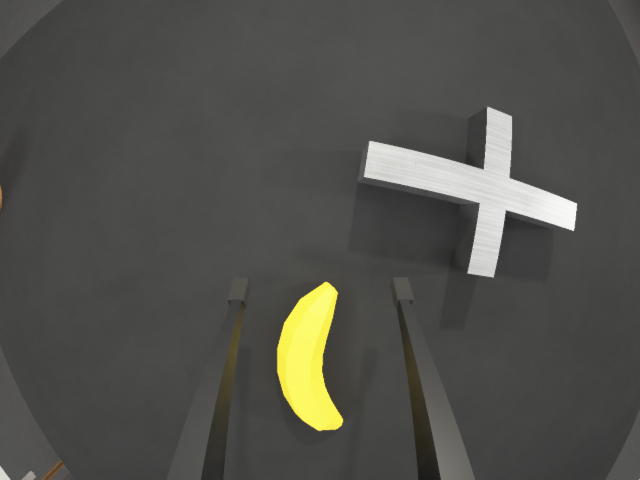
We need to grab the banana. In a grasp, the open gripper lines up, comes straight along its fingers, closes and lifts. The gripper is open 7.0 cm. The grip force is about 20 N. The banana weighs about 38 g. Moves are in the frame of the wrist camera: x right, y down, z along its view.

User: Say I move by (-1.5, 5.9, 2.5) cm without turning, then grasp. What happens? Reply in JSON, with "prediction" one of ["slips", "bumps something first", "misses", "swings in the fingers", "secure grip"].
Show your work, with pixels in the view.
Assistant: Open fingertips: (241, 366) and (352, 368)
Their height above the table: 0.9 cm
Way in: clear.
The fingers overlap it by 1.9 cm from their tips.
Width at the pads: 2.7 cm
Once gripped, the pads press on it about 5° from head-on.
Weight: about 38 g
Center of mass: (308, 371)
The pads can hold that.
Answer: {"prediction": "secure grip"}
